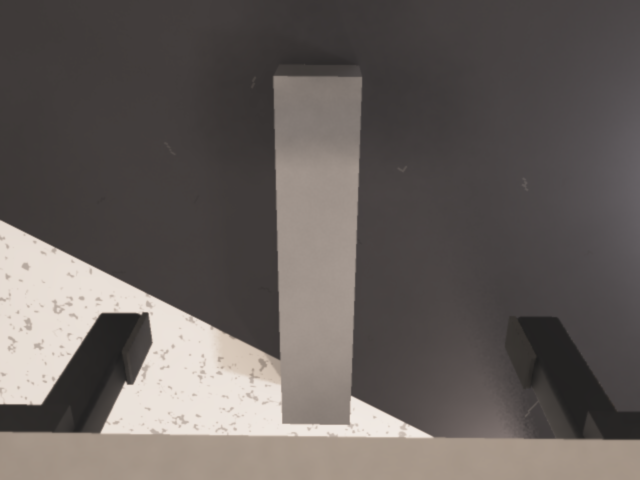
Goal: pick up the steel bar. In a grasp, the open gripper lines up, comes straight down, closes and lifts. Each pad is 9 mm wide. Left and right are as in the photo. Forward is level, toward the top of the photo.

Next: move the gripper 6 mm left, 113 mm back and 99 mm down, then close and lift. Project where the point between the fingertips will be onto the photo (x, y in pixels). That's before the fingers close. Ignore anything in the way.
[315, 414]

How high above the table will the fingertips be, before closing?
3 mm

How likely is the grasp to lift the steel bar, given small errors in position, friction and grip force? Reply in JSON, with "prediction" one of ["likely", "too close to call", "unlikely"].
{"prediction": "unlikely"}
